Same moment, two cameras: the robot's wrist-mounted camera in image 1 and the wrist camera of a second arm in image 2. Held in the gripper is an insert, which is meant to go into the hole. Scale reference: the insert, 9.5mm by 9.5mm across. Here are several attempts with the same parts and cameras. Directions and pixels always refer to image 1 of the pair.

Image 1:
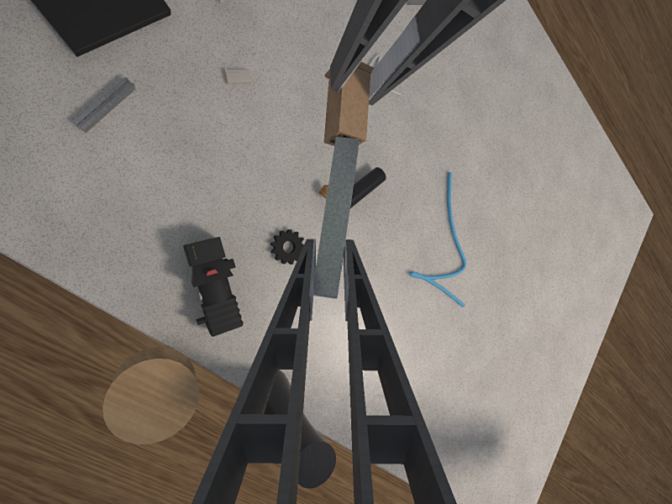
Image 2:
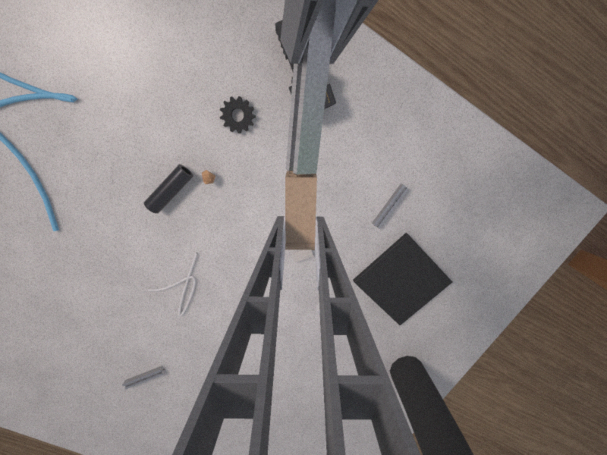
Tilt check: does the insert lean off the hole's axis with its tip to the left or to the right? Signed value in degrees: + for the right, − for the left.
4

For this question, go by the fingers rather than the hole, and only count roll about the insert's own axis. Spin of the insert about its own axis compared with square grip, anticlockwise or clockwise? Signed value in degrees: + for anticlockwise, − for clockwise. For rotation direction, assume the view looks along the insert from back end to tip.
2

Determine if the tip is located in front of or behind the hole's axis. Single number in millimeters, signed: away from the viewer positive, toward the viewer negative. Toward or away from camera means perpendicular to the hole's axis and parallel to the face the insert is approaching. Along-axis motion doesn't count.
-2.0

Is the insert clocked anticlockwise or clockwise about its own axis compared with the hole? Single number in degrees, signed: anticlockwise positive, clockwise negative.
31

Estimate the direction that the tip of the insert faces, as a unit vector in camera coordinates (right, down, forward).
[0.14, -0.98, 0.16]

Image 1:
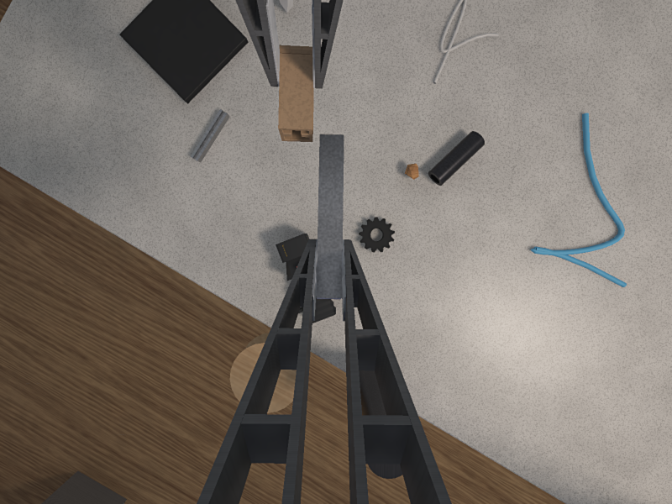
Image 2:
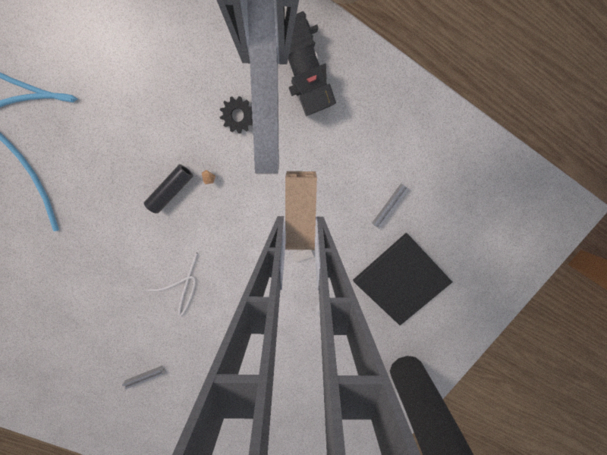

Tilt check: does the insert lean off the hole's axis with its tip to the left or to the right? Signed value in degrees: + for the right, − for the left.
0

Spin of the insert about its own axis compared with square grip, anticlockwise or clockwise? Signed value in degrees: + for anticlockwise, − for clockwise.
0

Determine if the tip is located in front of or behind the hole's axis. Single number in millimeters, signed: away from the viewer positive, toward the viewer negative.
-1.4

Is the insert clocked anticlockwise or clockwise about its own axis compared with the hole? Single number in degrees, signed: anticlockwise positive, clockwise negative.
2

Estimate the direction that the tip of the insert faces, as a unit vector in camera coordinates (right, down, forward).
[0.02, -1.00, 0.08]

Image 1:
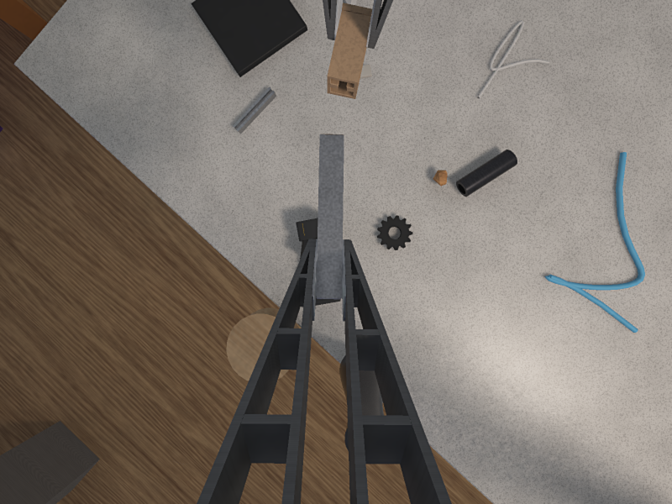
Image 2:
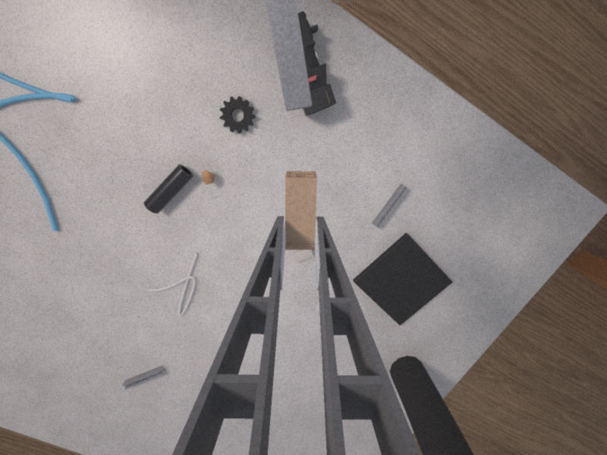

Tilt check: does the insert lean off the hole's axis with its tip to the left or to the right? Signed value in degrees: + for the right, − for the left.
-11

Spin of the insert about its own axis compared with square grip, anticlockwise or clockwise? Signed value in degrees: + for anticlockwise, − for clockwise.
0

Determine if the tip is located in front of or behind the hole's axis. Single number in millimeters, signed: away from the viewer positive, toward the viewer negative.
-8.4

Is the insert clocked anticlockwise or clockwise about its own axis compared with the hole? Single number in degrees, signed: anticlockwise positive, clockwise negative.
0

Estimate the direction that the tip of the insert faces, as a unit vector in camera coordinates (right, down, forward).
[0.02, -1.00, 0.08]

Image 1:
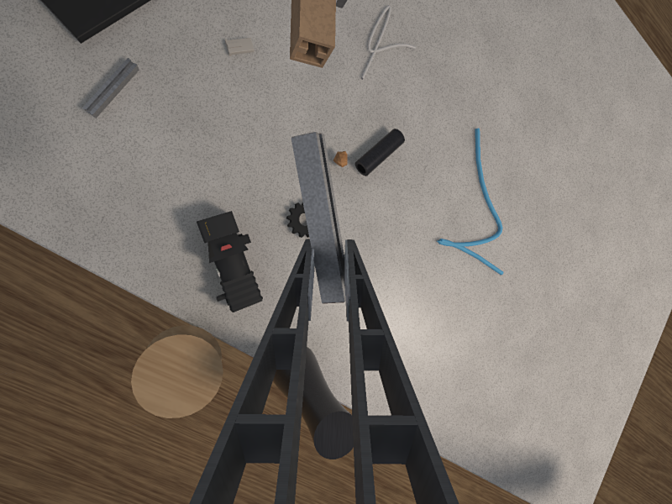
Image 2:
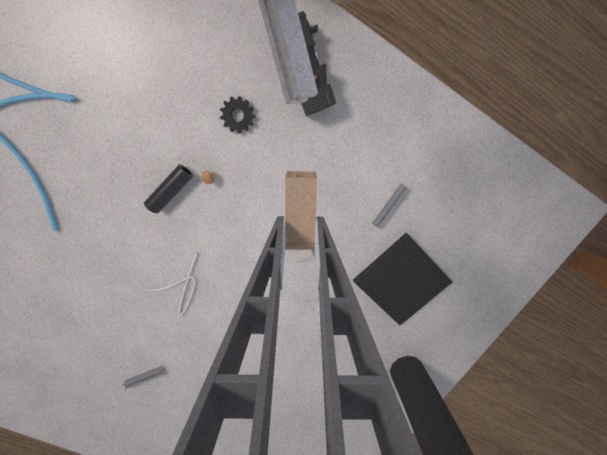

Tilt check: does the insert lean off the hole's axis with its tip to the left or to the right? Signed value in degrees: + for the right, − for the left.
-12

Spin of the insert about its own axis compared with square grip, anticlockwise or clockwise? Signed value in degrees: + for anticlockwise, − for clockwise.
17

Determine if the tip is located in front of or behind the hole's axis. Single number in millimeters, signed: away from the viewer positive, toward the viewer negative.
2.5

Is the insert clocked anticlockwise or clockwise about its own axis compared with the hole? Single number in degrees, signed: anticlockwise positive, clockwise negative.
40

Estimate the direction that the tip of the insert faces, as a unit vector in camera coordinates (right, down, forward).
[-0.16, -0.96, -0.21]

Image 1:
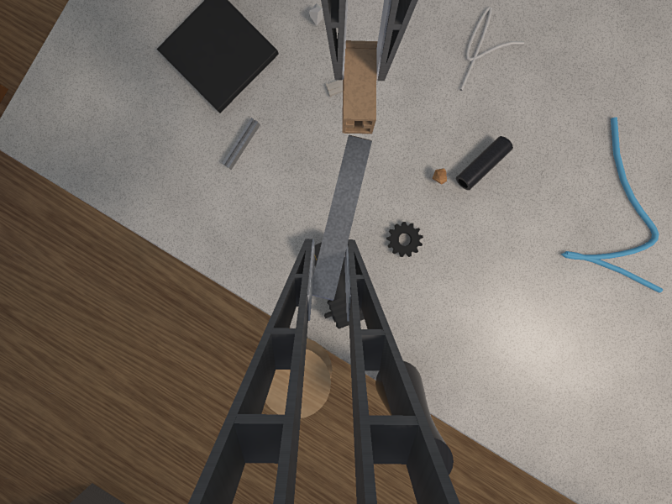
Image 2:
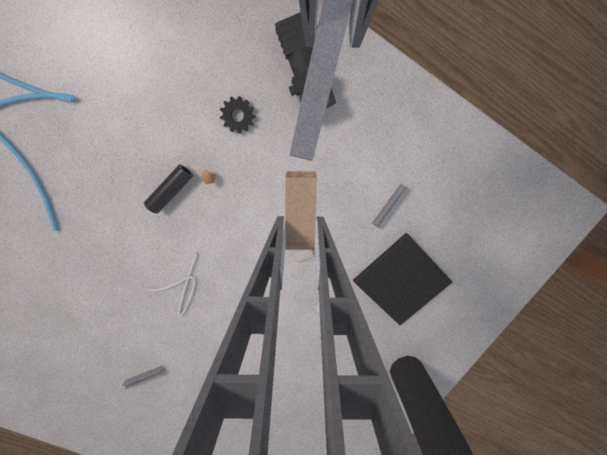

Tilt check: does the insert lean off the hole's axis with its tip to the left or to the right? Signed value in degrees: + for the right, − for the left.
13

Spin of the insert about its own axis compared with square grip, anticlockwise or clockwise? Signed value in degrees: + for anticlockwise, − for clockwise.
0

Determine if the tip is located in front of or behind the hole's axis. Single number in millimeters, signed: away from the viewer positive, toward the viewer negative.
-3.6

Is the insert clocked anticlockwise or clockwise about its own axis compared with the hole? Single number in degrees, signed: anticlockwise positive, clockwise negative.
0

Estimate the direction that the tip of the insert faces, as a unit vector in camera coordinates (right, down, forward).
[0.24, -0.97, 0.08]

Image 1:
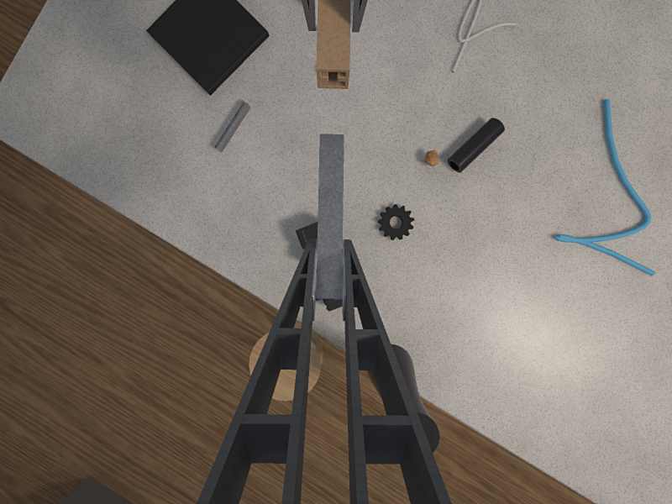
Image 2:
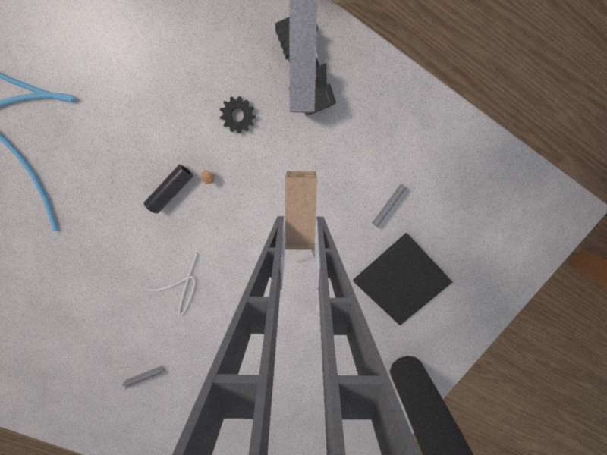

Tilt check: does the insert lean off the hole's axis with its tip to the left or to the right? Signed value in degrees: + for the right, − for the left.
0

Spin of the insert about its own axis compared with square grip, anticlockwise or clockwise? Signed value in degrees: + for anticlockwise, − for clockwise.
0

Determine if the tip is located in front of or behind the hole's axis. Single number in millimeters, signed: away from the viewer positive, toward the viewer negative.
0.0

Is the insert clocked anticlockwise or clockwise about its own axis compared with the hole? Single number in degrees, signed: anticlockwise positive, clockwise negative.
0

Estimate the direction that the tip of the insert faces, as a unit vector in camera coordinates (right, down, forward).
[0.02, -1.00, 0.08]
